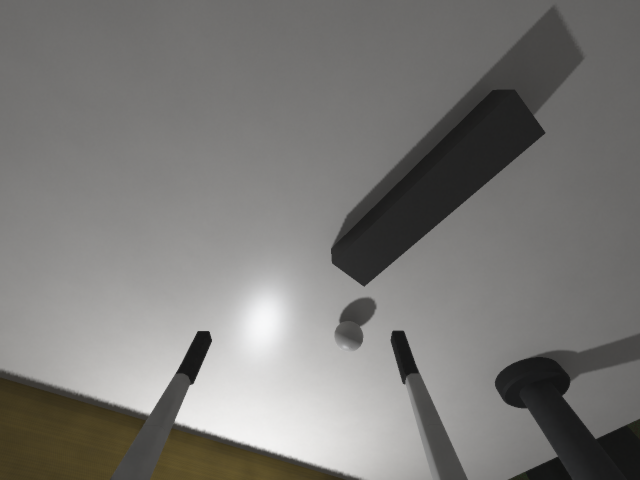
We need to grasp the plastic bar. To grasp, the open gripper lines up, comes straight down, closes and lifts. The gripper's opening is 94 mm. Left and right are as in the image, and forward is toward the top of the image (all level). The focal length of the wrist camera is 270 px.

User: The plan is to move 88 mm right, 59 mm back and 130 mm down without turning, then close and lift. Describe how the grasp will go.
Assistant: It slips out as the fingers close.

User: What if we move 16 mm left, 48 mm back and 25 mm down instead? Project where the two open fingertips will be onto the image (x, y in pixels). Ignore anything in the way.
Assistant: (214, 356) and (350, 356)

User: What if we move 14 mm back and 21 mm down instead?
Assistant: (227, 325) and (380, 325)

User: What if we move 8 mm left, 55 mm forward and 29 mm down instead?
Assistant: (194, 217) and (375, 217)

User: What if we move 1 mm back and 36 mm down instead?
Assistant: (231, 291) and (377, 291)

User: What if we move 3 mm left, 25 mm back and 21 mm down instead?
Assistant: (224, 337) and (373, 336)

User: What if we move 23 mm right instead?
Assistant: (254, 335) and (434, 335)

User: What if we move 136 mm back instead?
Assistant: (245, 461) and (368, 461)

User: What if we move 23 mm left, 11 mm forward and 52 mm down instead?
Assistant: (201, 262) and (340, 262)
